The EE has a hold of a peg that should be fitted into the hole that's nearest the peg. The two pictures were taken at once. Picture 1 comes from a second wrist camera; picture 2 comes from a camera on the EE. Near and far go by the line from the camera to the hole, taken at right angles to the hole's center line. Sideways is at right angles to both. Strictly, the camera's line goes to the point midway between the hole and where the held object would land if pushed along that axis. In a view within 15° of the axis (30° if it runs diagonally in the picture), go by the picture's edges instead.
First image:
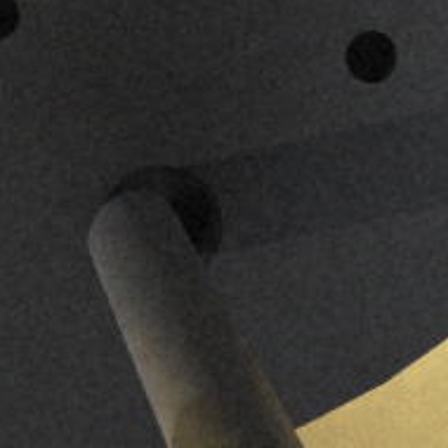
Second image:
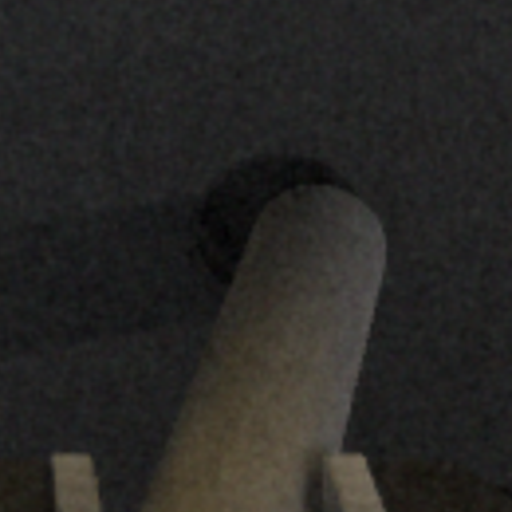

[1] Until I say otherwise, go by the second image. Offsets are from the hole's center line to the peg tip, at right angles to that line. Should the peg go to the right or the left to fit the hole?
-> It should go to the left.
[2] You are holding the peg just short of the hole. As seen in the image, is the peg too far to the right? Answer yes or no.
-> Yes
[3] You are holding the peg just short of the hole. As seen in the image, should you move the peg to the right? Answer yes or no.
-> No
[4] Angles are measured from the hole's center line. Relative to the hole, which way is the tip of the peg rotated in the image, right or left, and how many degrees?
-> Right, 12.6 degrees
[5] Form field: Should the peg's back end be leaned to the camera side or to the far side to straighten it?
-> The back end should be leaned 10.2° to the far side.
